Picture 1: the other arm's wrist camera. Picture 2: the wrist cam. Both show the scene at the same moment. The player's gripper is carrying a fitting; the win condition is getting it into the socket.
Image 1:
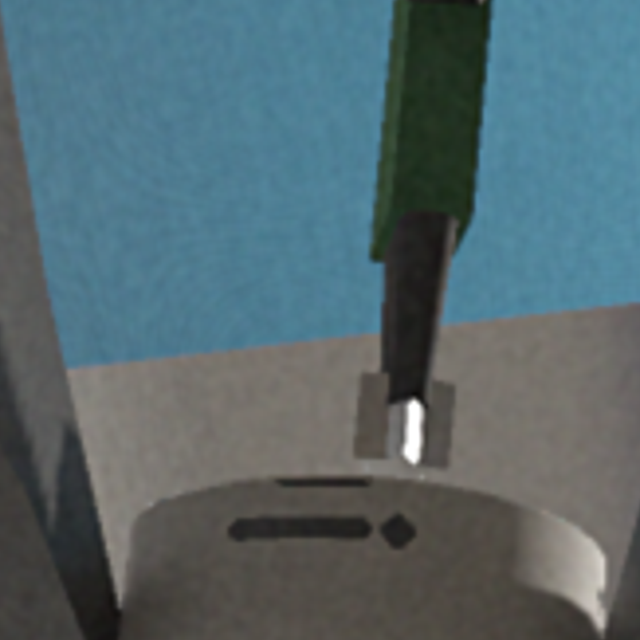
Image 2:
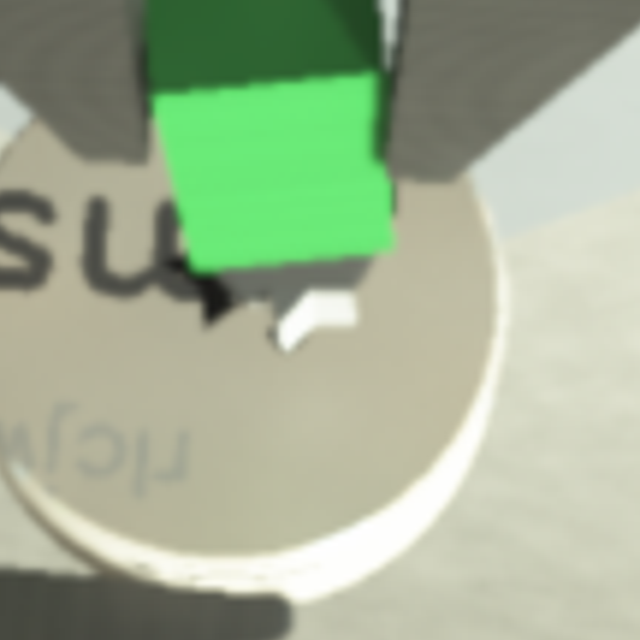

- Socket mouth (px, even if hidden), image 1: [341, 549]
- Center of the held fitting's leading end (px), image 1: [397, 468]
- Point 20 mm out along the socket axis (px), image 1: [357, 334]
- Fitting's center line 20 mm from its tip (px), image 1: [417, 257]
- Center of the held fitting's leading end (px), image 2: [298, 292]
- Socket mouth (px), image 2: [231, 267]
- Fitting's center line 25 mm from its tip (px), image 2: [285, 190]
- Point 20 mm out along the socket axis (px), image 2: [229, 183]
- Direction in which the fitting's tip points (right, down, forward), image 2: [0.07, 0.25, 0.96]
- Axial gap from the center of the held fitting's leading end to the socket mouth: 9.6 mm
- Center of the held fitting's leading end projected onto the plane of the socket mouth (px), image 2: [297, 328]
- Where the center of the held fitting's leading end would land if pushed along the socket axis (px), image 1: [390, 569]
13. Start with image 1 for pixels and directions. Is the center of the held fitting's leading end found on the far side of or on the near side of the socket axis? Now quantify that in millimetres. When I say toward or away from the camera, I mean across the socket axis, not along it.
5.1 mm to the far side
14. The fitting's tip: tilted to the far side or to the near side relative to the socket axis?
Far side
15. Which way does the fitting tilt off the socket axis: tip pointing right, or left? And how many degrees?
1.3° left
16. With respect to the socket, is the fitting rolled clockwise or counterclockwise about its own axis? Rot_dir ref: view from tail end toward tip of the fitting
Counterclockwise
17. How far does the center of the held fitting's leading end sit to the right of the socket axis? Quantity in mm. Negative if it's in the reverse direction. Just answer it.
+4.5
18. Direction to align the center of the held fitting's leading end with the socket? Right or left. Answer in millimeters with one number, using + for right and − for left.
-4.5
